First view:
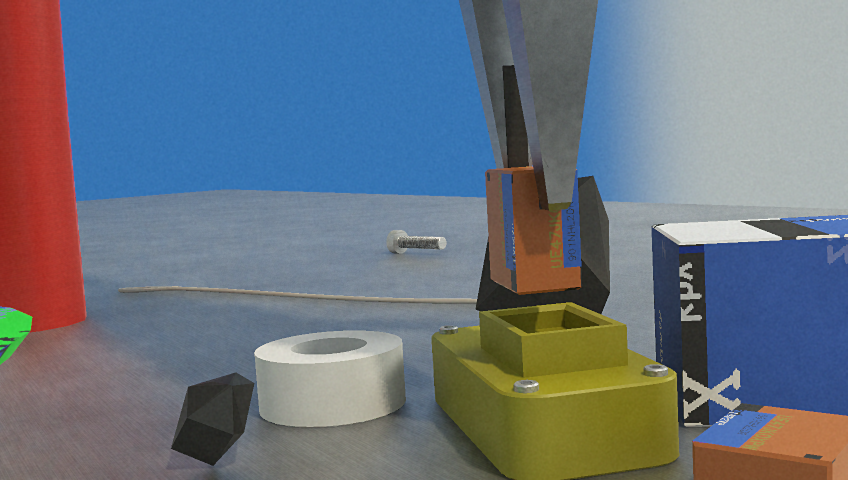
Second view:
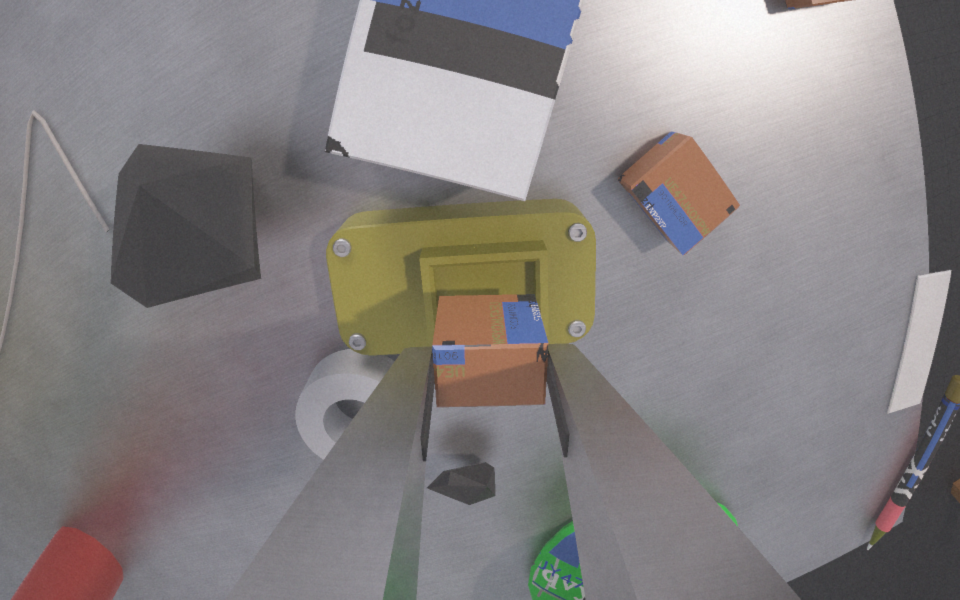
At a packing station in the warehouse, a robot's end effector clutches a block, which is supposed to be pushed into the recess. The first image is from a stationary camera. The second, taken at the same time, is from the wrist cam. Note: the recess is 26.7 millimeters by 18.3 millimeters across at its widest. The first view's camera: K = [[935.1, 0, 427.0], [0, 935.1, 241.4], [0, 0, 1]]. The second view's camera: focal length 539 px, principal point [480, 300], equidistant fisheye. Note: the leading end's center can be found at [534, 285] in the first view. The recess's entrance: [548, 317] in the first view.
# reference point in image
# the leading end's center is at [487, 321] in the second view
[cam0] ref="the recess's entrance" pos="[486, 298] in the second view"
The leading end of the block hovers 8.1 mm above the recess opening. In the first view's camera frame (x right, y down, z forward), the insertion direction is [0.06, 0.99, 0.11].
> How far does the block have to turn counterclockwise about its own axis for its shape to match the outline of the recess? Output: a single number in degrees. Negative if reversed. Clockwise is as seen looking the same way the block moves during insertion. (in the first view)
3
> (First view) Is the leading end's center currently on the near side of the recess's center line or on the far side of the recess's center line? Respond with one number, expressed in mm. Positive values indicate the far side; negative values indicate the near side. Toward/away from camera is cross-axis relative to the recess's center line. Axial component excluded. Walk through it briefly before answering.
The first view: leading end at [534, 285], recess at [548, 317]
The second view: leading end at [487, 321], recess at [486, 298]
Let g be the gap along the axis, d the offset away from the first view's camera, and s the offset to the right in the first view
s ≈ -2.9 mm
In the first view it looks 7.7 mm out along the axis: 0.98 g + 0.19 d = 7.7
In the second view it looks 0.0 mm across the axis (right is positive): -0.94 d + 0.33 s = 0.0
Solving: g = 8.1 mm, d = -1.0 mm
Answer: -1.0
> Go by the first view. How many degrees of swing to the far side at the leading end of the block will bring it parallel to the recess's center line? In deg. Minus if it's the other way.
0
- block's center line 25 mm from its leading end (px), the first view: [529, 178]
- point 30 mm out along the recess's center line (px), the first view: [542, 190]
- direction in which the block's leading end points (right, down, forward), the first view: [0.06, 0.99, 0.11]
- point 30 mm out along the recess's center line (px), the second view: [489, 352]
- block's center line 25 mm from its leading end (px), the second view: [490, 372]
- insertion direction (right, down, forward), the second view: [-0.01, -0.39, 0.92]
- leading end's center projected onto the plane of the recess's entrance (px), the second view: [486, 308]
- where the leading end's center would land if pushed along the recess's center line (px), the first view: [536, 319]
